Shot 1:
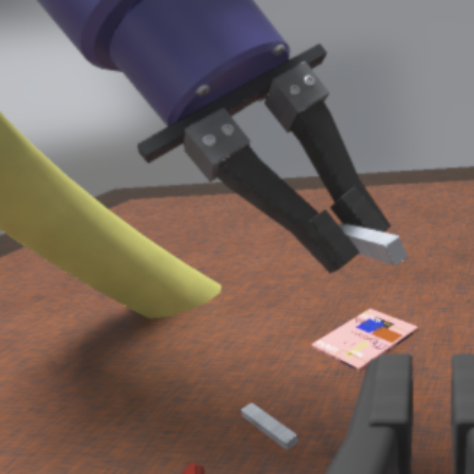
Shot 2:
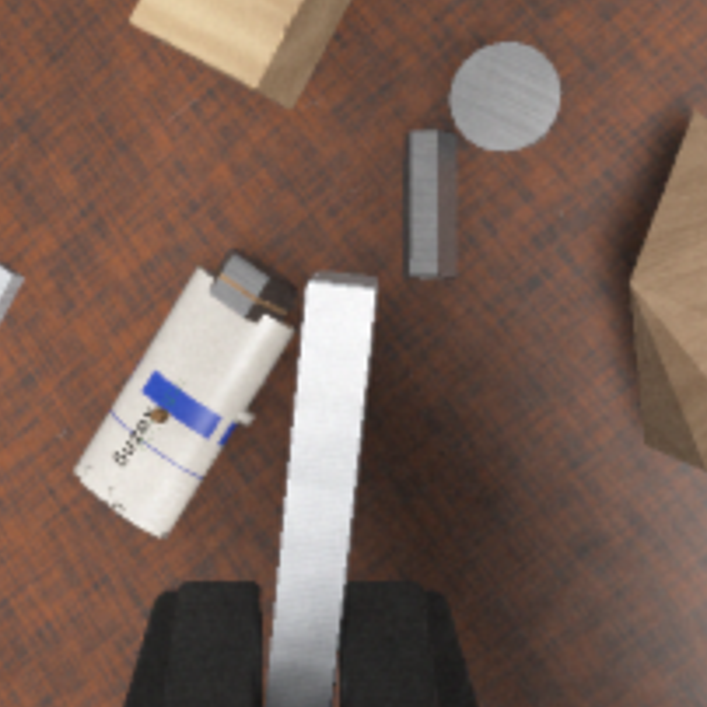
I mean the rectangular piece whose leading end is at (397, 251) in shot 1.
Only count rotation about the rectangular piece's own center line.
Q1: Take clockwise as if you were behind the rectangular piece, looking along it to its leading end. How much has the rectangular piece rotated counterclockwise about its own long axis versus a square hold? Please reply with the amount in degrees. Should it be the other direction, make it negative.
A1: 6
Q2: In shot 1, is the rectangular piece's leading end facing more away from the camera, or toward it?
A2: toward
